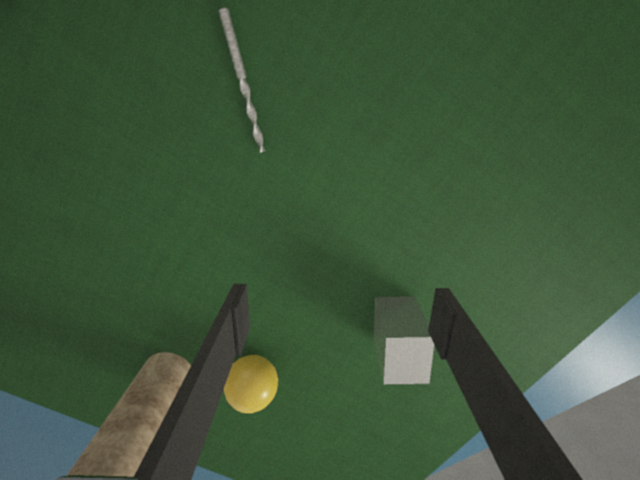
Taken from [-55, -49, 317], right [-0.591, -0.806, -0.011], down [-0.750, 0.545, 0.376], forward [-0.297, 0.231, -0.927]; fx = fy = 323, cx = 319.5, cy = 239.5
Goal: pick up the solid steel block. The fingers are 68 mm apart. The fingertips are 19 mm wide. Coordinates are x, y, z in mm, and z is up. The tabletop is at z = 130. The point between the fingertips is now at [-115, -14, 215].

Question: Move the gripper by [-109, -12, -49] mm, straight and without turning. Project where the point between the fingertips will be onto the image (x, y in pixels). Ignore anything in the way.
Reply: [455, 375]

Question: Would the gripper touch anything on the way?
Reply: Yes

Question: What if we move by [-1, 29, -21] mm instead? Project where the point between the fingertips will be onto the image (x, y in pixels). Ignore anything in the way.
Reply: [286, 313]

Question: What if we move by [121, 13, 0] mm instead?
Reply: [46, 26]

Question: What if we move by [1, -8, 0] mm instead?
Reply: [355, 294]

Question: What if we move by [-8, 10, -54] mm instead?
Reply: [329, 269]

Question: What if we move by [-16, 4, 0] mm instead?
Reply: [353, 341]

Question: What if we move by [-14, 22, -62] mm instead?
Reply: [317, 281]

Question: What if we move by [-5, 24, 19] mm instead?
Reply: [293, 385]

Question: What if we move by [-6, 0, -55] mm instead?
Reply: [341, 256]
